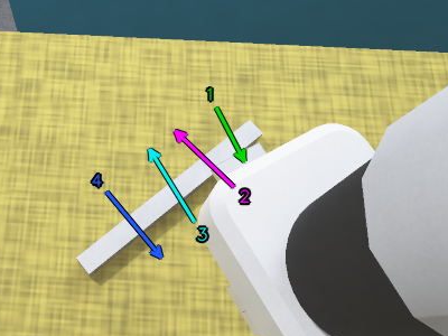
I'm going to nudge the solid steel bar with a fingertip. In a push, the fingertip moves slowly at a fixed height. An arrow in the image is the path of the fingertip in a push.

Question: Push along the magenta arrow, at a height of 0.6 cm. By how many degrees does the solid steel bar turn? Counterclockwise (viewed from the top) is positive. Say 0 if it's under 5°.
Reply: 34
